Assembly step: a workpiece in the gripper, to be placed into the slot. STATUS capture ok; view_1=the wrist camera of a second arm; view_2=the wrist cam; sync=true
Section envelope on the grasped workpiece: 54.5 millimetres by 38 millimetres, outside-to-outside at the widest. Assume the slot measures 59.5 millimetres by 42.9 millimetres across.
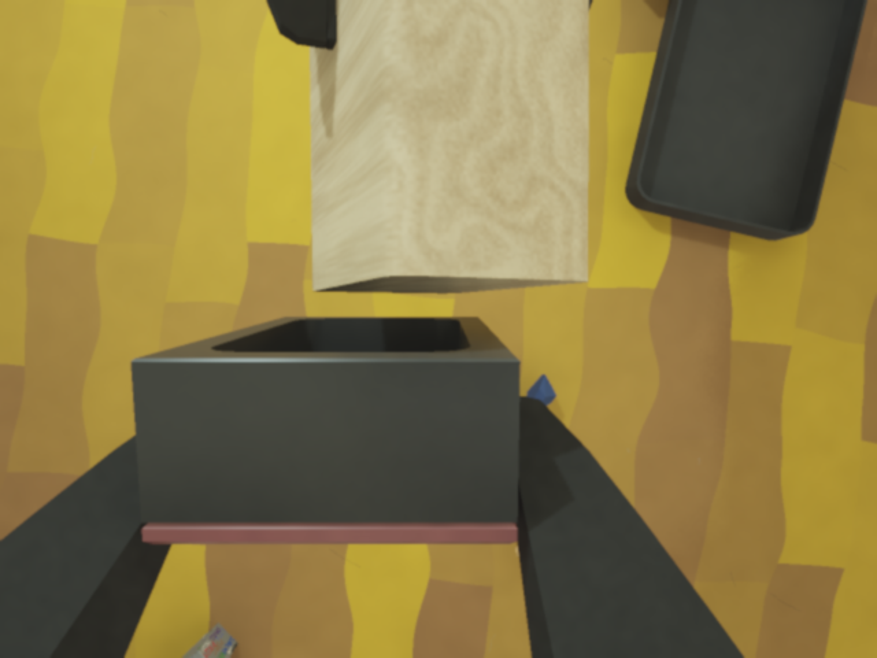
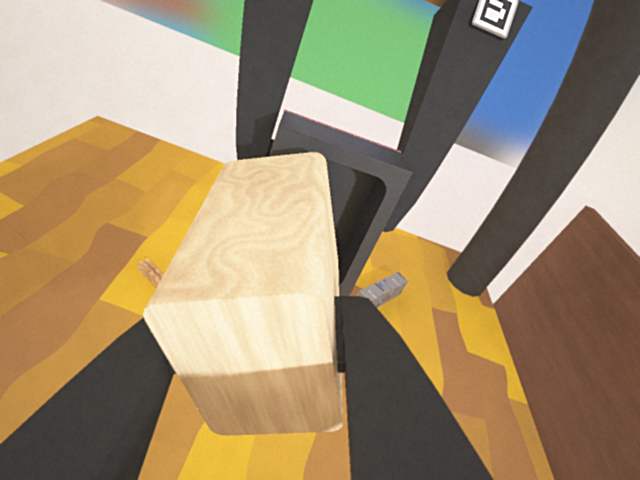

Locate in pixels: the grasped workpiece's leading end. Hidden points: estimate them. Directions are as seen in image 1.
(431, 287)
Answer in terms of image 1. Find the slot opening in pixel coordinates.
(363, 330)
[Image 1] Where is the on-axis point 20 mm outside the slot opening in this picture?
(361, 235)
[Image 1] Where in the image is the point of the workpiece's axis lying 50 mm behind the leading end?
(429, 38)
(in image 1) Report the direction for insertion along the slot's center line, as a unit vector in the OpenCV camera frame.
[0.00, 0.99, 0.11]
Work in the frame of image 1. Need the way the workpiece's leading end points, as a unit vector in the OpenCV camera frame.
[0.01, 1.00, 0.03]
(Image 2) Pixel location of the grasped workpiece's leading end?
(285, 220)
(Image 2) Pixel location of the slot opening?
(317, 226)
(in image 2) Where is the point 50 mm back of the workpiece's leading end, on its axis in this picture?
(268, 315)
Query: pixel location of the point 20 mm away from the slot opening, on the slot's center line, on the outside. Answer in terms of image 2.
(316, 252)
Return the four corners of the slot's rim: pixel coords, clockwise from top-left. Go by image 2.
(289, 146), (392, 181), (338, 290), (251, 266)
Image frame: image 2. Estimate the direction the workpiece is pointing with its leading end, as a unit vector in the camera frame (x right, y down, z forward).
[0.02, -0.59, 0.81]
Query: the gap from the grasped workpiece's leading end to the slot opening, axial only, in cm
0.93 cm
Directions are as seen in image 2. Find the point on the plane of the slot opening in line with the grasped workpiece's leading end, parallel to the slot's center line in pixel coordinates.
(286, 210)
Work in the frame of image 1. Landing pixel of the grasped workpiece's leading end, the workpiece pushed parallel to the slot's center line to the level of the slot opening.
(431, 332)
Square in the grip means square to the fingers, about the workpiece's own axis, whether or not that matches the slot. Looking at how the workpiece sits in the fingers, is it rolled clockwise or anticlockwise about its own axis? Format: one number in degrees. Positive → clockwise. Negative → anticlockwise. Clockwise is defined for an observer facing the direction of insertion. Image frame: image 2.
-6
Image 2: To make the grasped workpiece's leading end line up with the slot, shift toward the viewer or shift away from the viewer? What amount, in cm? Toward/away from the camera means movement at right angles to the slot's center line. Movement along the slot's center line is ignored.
away, 0.68 cm
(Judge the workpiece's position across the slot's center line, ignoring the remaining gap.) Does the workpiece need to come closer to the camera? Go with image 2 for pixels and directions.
No.
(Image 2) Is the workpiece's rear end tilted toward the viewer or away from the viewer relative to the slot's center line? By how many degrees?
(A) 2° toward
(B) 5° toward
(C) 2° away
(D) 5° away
D
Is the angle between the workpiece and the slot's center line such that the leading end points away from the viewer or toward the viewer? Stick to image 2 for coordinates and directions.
toward
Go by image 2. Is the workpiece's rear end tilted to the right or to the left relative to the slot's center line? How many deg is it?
left, 1°
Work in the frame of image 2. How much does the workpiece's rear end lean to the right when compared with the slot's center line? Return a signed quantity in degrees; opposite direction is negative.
-1
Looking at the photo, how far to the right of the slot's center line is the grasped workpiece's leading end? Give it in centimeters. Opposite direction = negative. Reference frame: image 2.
-1.34
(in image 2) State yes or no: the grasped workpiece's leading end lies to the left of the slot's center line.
yes
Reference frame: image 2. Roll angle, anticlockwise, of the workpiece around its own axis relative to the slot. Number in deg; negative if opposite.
26
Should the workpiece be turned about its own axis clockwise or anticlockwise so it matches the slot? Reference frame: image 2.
clockwise
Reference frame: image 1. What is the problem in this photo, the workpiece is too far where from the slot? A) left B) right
B
